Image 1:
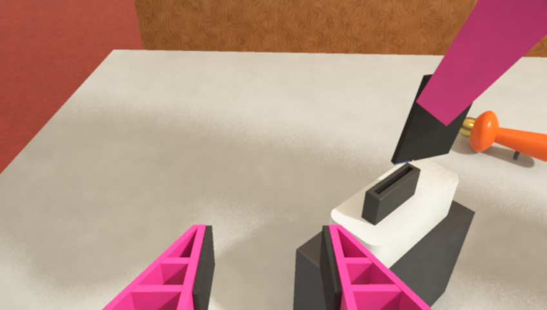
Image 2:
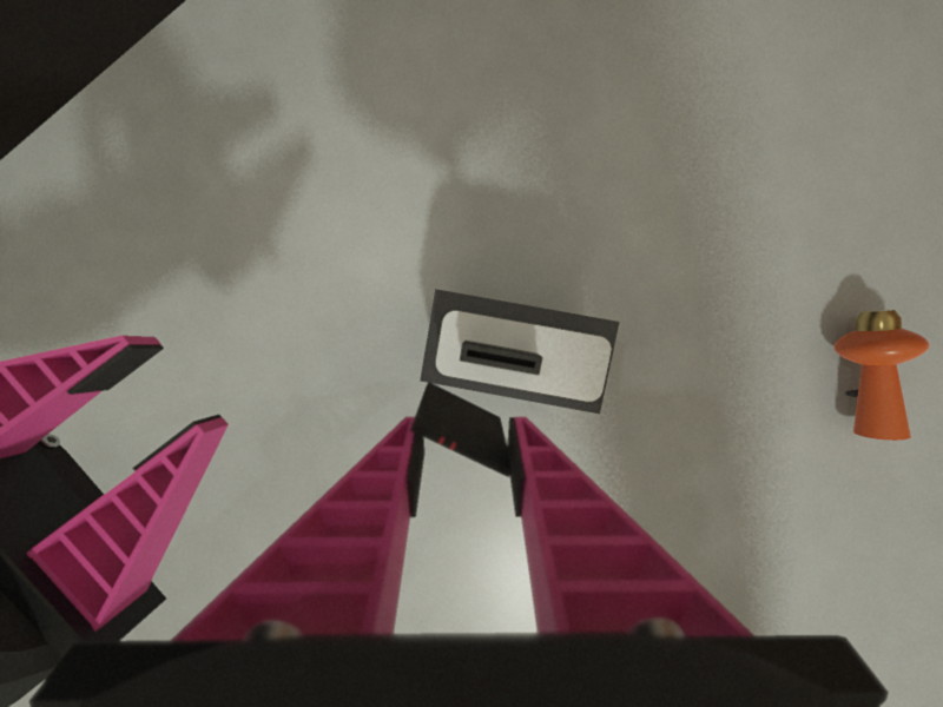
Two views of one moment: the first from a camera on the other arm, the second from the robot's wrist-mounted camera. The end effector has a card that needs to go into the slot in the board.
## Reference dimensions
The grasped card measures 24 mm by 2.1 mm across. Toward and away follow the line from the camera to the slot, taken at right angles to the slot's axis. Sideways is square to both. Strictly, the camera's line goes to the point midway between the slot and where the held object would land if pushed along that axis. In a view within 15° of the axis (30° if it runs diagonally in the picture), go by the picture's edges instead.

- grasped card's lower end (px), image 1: [420, 157]
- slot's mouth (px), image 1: [394, 179]
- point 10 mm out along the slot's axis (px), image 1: [398, 159]
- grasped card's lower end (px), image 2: [463, 402]
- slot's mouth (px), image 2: [500, 358]
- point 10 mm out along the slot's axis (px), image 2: [502, 361]
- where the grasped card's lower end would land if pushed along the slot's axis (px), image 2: [467, 388]
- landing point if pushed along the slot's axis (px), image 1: [407, 206]
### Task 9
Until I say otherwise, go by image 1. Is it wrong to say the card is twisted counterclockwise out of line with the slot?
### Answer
Yes
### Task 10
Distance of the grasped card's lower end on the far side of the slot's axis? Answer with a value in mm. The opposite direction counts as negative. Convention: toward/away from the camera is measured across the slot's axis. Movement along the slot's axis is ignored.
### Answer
-14.4
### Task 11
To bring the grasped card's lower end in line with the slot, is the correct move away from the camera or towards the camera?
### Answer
away
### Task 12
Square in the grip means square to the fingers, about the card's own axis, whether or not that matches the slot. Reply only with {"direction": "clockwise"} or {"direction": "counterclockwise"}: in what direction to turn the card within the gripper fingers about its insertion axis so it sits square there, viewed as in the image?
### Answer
{"direction": "counterclockwise"}
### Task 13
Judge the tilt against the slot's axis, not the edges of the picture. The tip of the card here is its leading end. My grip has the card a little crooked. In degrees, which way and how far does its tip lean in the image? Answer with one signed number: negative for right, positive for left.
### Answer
7°
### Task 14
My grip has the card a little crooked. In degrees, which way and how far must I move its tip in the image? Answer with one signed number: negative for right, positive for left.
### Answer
-7°
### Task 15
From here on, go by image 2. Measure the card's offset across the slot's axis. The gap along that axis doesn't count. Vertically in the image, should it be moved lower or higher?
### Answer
Higher
